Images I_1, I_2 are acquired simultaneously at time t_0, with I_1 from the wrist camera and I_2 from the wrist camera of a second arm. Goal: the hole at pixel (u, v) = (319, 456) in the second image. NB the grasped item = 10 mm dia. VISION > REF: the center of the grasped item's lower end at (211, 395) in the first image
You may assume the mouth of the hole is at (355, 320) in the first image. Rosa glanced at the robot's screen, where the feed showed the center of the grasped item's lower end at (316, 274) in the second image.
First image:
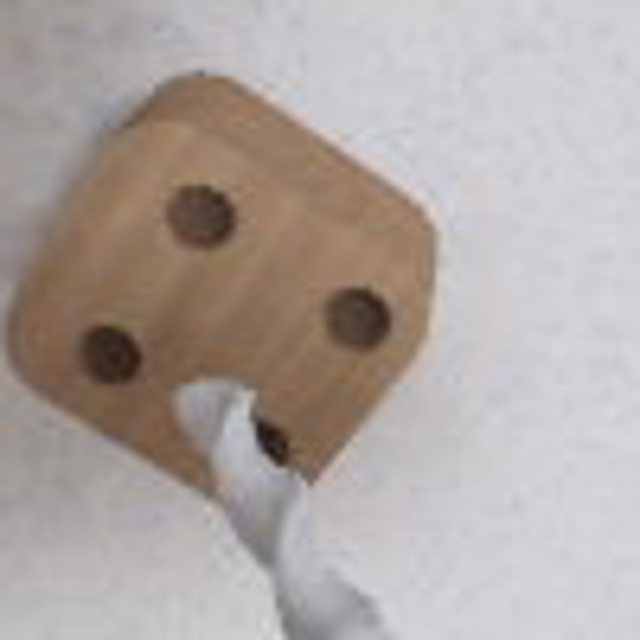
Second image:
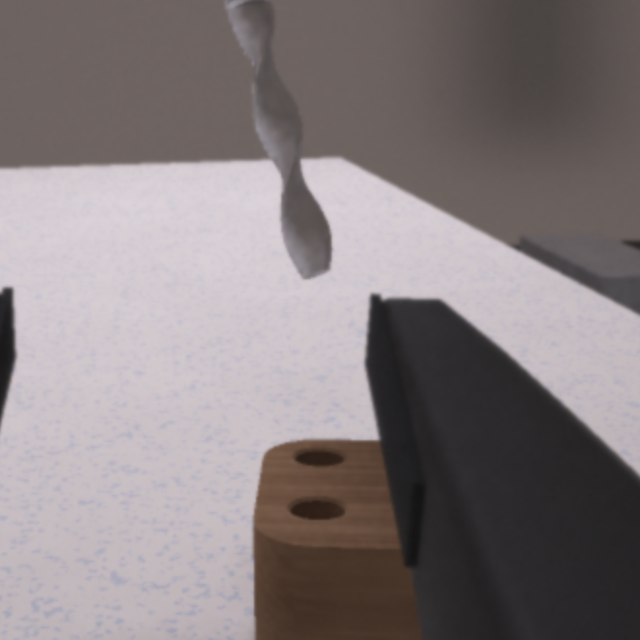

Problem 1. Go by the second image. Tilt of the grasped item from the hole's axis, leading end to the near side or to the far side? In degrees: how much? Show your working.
If it were straight, the grasped item would be seen about 78° from end-on
It's seen about 97° from end-on
Its rear end leans 97 - 78 = 19° to the far side, so its leading end points to the near side
Final answer: 19 deg to the near side
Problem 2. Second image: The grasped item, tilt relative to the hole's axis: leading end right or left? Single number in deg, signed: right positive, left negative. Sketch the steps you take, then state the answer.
Leading end at (316, 274)
50 mm back along its center line: (260, 48)
If it were straight, that would be at (313, 29)
The difference has a component of 55.4 px left
At about 4.81 px/mm, that's 55.4 / 4.81 = 11.5 mm
Its rear end leans asin(11.5 / 50) = 13° that way, so its leading end points right
Final answer: 13
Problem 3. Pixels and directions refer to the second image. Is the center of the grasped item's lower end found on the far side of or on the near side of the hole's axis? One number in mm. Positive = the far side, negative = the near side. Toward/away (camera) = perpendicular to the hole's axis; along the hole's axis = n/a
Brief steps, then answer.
The second image: leading end at (316, 274), hole at (319, 456)
The first image: leading end at (211, 395), hole at (355, 320)
Let g be the gap along the axis, d the offset away from the second image's camera, and s the offset to the right in the second image
s ≈ -0.1 mm
In the second image it looks 35.8 mm out along the axis: 0.94 g + 0.34 d = 35.8
In the first image it looks -15.8 mm across the axis (right is positive): 0.93 d - 0.36 s = -15.8
Solving: g = 44.2 mm, d = -17.0 mm
Final answer: -17.0
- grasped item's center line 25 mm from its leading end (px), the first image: (260, 488)
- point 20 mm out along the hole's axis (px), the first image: (341, 378)
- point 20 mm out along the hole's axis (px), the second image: (318, 367)
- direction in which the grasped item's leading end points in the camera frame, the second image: [0.22, 0.93, -0.28]
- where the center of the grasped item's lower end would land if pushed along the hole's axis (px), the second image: (319, 485)
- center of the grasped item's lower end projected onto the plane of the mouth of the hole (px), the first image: (264, 262)
